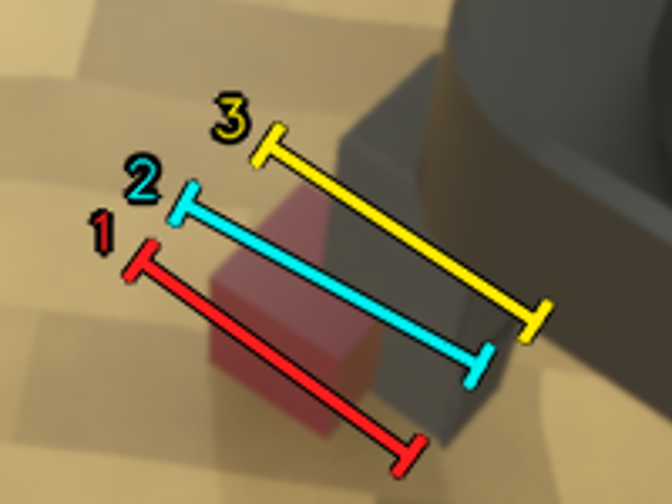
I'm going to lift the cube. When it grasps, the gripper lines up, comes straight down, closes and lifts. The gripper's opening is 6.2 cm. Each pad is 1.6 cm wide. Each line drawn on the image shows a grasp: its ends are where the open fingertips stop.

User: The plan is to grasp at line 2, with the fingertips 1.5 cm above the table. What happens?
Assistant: It's held firmly, and lifts cleanly.
